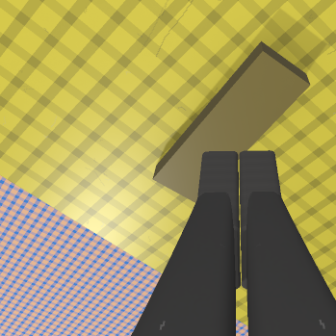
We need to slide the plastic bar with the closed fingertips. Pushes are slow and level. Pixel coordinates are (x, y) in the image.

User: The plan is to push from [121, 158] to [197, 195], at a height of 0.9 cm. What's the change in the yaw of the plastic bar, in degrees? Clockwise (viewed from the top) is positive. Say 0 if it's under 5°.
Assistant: -29
